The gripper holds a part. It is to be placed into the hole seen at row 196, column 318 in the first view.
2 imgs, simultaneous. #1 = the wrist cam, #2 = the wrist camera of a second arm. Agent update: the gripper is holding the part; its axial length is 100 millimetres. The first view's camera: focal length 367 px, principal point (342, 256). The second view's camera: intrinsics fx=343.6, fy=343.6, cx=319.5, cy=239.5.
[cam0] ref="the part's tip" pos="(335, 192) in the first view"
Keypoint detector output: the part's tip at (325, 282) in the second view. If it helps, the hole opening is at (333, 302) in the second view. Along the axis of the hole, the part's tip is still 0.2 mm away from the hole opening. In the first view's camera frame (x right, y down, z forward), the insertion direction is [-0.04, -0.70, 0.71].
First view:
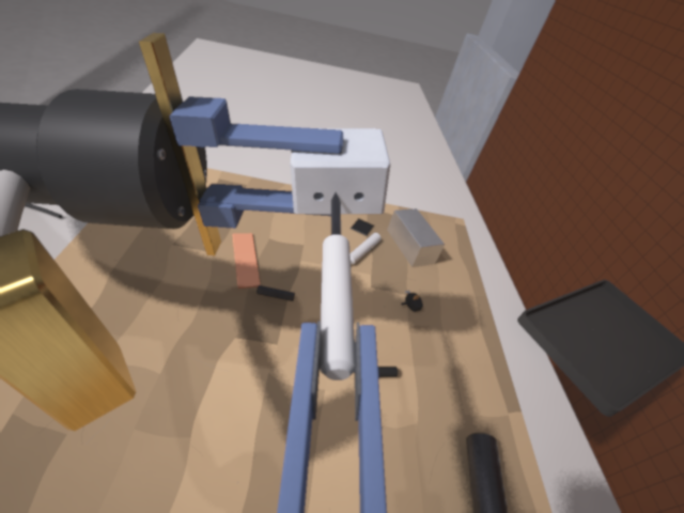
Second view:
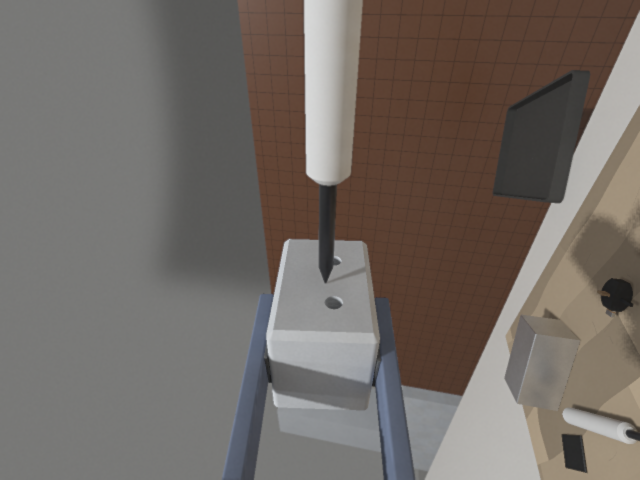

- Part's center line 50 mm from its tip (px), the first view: (336, 262)
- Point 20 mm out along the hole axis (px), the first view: (318, 221)
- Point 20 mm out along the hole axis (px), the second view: (336, 250)
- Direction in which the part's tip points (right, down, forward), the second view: [-0.01, 0.81, 0.59]
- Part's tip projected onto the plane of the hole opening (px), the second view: (325, 283)
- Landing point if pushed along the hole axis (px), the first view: (335, 192)
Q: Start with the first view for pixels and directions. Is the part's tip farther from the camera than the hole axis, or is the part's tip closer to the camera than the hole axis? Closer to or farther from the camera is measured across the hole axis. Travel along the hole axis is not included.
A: Closer
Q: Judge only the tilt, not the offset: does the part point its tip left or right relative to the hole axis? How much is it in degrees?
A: Right, 1°
